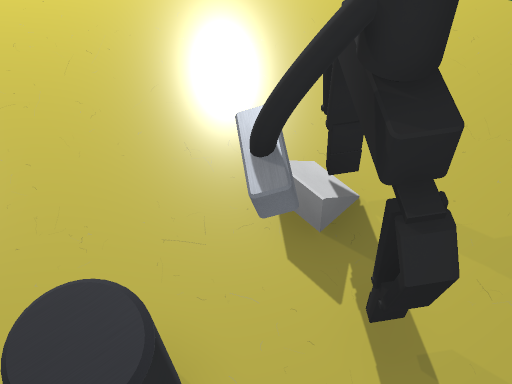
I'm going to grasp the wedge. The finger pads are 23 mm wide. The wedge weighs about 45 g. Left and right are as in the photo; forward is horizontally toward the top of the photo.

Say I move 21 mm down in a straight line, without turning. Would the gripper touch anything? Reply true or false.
true
